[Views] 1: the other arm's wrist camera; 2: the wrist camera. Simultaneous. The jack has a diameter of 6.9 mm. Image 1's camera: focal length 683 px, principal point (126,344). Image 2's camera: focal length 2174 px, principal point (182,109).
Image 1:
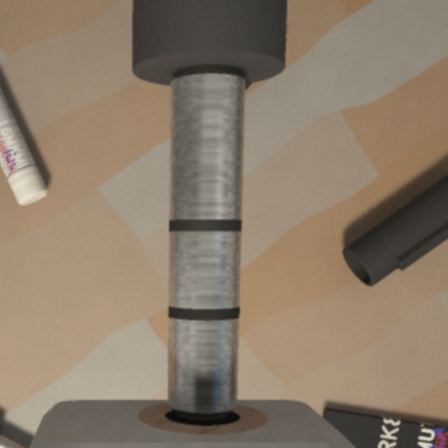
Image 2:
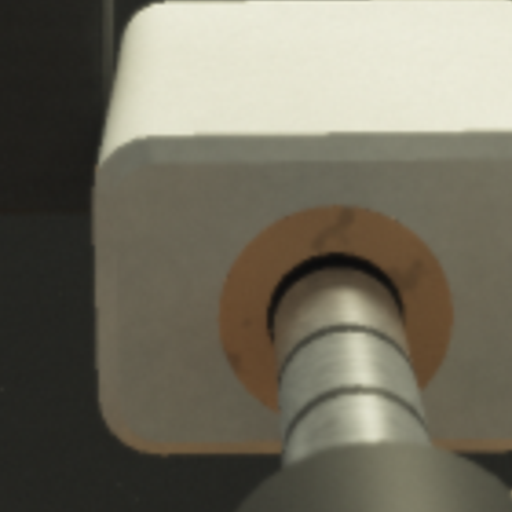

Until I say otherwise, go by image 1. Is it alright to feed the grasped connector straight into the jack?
Yes. It's lined up and straight, so slide it straight in.
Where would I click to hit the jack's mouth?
(202,416)
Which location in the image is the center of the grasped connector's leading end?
(201,414)
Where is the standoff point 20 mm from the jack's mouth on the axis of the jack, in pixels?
(206,192)
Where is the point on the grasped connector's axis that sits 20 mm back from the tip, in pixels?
(205,191)
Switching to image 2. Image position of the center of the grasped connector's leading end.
(336,322)
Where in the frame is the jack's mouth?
(335,317)
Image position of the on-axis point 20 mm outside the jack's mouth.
(361,483)
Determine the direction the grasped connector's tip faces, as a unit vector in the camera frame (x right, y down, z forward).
[0.01, -0.25, 0.97]
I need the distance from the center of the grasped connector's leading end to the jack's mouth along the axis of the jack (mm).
0.1
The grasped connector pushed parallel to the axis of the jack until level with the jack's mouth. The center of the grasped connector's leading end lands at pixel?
(336,321)
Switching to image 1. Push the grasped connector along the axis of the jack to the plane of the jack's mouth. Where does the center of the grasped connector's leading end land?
(201,415)
